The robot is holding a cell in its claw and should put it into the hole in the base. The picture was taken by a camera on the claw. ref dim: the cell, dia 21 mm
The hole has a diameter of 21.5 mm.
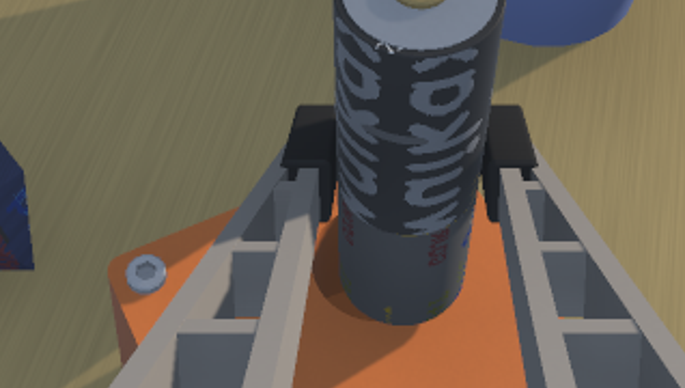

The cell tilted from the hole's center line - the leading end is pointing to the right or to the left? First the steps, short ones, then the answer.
Leading end at x=402, y=267
50 mm back along its center line: x=413, y=87
If it were straight, that would be at x=447, y=90
The difference has a component of 33.8 px to the left
At about 7.49 px/mm, that's 33.8 / 7.49 = 4.5 mm
Its top leans asin(4.5 / 50) = 5° that way, so its leading end points to the right
=> right
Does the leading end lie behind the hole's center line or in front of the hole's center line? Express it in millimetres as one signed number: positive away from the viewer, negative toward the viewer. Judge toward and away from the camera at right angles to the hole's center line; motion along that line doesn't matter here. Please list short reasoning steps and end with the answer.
Leading end at x=402, y=267, hole at x=374, y=261
Gap along the axis ≈ 2.4 mm
Pushed straight in, it lands at x=400, y=274
Its miss has a component of 6.5 px toward the viewer
Scale that way ≈ 5.34 px/mm
Offset = 6.5 / 5.34 = 1.2 mm
=> -1.2
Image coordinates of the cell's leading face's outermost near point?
x=389, y=325
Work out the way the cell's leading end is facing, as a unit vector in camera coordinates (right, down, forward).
[-0.04, 0.65, 0.76]
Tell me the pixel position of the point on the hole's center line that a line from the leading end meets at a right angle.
x=376, y=254
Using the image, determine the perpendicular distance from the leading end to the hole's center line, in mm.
4.9
